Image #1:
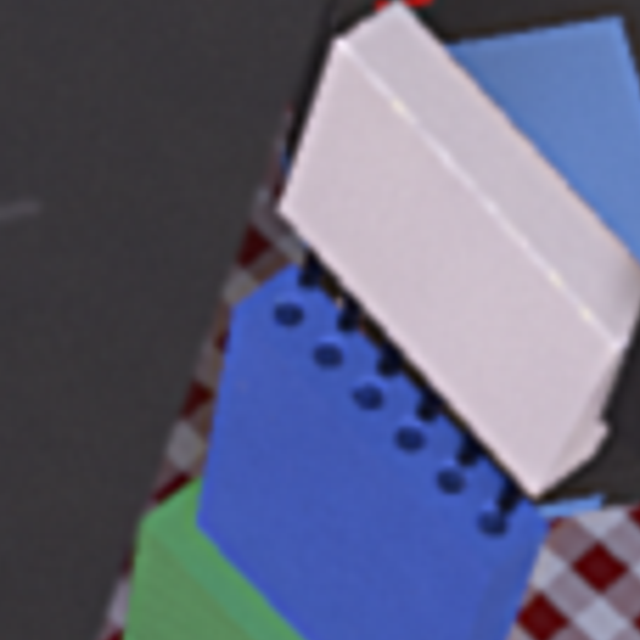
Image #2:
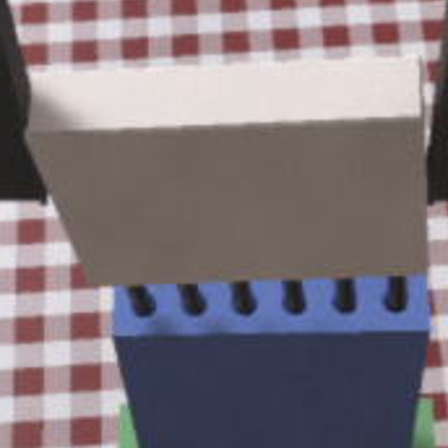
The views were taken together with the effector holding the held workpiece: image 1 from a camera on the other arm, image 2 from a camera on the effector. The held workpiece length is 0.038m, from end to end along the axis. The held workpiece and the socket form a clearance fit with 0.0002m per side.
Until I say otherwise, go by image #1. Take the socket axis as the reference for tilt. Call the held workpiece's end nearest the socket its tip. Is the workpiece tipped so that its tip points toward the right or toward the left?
Its tip points toward the left.
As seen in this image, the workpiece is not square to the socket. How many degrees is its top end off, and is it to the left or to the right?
4 degrees, to the right
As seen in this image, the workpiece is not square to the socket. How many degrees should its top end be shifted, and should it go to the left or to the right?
4 degrees, to the left
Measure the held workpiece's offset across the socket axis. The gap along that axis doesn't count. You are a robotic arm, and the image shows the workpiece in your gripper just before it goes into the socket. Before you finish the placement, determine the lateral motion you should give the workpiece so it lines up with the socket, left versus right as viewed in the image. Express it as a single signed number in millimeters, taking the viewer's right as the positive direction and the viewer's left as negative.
-0.8 mm
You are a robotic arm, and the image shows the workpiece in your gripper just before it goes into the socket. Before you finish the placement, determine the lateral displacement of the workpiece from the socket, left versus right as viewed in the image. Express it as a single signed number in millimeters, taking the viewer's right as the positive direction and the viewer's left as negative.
+0.8 mm
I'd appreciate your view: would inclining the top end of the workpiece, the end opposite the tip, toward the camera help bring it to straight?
No
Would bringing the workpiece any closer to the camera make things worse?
No
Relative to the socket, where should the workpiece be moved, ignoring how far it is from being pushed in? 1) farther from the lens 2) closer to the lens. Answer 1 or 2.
2
